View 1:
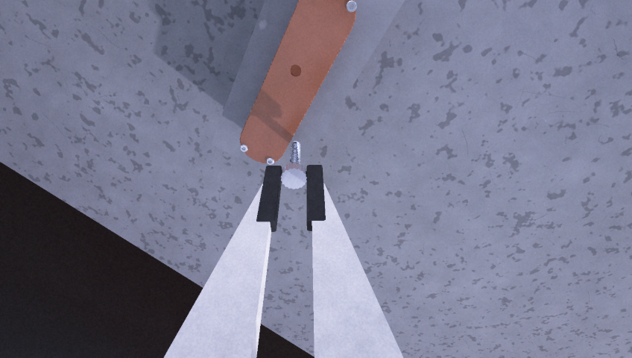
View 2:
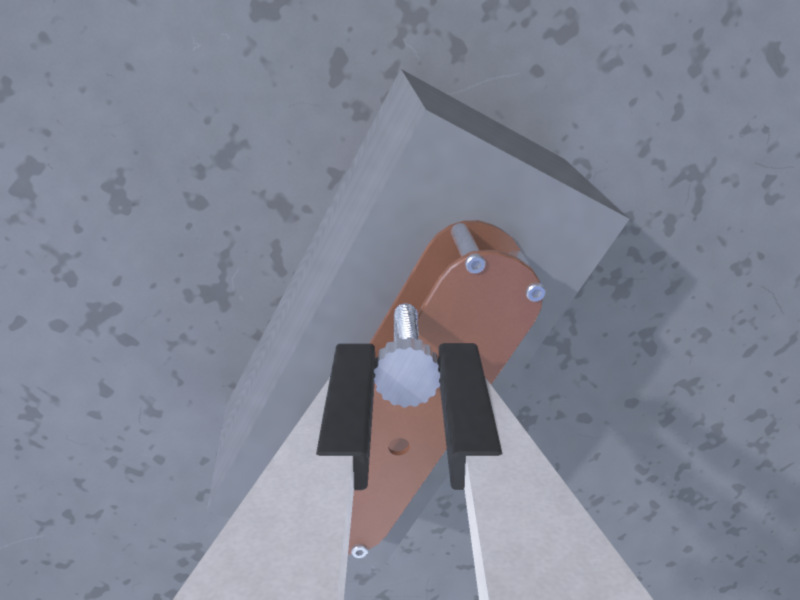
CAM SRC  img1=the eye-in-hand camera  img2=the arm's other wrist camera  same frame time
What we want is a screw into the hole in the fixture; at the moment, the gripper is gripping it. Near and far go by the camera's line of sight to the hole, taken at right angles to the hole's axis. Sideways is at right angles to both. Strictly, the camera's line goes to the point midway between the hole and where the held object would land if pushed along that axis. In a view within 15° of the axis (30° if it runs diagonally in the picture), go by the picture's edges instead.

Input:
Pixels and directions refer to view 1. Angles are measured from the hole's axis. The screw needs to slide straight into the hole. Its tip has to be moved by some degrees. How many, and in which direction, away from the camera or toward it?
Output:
2.9 degrees, away from the camera.
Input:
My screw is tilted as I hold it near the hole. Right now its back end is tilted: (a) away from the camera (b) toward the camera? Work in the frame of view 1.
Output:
a
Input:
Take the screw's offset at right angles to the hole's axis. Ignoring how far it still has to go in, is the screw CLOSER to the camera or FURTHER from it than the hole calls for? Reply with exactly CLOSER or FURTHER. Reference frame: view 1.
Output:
FURTHER
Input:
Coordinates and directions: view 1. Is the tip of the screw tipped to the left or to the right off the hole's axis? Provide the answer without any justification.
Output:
Left
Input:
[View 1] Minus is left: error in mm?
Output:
16.8 mm
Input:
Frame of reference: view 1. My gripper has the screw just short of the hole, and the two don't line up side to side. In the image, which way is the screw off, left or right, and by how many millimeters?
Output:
Right, 16.8 mm
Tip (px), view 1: (295, 144)
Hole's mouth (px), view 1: (295, 70)
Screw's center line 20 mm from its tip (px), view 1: (294, 163)
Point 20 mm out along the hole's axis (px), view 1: (289, 79)
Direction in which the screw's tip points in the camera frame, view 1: [-0.02, -0.62, 0.78]
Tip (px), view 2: (405, 313)
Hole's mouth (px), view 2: (399, 446)
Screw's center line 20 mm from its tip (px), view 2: (406, 347)
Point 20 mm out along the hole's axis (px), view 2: (407, 495)
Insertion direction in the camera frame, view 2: [-0.11, -0.47, 0.88]
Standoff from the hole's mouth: 1.4 mm
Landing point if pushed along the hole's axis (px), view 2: (405, 310)
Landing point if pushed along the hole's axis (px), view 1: (296, 143)
